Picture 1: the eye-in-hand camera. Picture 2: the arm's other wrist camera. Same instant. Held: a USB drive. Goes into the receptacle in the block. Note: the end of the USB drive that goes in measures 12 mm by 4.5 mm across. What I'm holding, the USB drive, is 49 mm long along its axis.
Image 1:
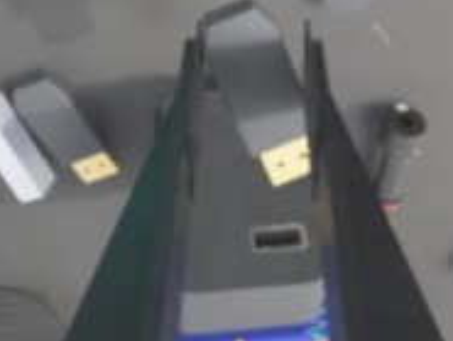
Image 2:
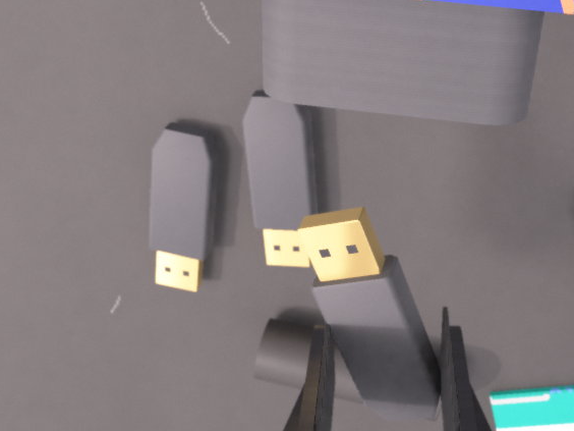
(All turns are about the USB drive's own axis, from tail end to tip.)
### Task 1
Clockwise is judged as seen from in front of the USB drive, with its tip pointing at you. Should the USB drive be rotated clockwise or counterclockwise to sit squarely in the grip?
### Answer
Counterclockwise
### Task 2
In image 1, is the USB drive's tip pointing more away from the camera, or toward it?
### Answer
Away
